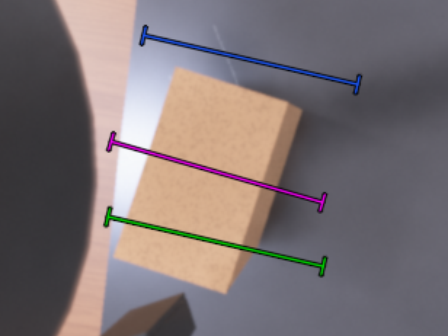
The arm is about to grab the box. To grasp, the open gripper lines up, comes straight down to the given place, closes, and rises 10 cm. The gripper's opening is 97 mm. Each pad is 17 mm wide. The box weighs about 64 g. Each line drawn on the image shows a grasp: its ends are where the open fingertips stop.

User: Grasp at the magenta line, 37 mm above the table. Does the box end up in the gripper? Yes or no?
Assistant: Yes
